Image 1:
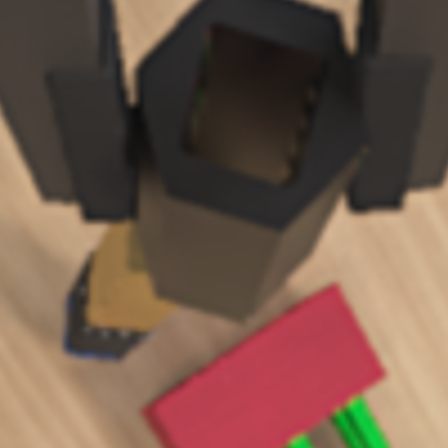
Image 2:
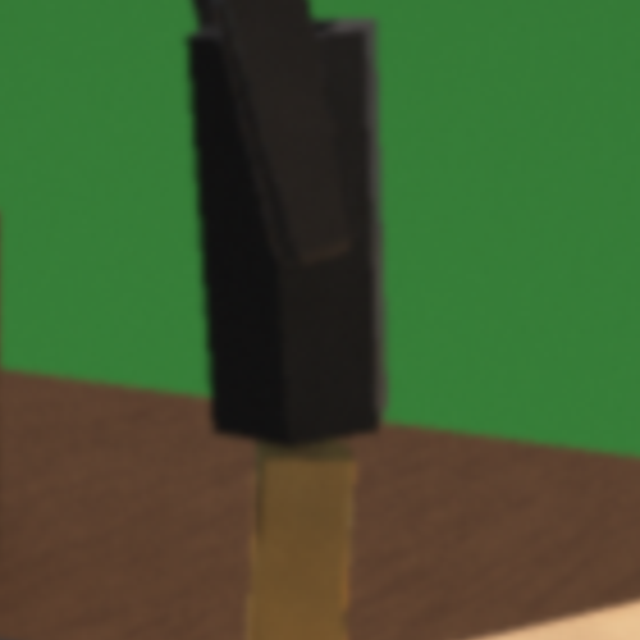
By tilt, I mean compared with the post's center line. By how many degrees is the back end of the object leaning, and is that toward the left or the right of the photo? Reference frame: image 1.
4°, toward the left.
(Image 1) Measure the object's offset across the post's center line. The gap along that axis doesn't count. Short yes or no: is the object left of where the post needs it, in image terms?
No
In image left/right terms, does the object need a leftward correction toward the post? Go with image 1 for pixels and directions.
Yes
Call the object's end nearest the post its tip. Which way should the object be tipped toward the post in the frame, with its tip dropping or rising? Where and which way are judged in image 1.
rising
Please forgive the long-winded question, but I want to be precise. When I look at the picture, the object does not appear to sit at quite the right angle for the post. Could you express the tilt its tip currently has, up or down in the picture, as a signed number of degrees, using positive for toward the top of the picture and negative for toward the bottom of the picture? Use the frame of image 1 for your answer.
-6°
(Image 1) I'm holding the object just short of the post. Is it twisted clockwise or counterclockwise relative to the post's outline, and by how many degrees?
Clockwise, 10 degrees.
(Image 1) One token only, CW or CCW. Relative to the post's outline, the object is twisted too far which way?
CW
